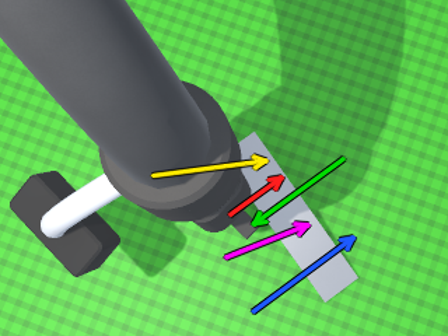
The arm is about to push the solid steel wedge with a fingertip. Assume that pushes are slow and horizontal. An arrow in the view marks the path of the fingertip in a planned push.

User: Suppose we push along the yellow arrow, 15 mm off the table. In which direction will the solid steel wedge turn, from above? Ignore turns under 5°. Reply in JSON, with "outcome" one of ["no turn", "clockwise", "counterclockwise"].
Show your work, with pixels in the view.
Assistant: The push goes from (153, 175) to (265, 160).
In the view, it goes mostly right.
The center of mass is at (276, 199).
The push's line passes above the center of mass.
Pushing right, above the center of mass, turns it clockwise.
Answer: {"outcome": "clockwise"}
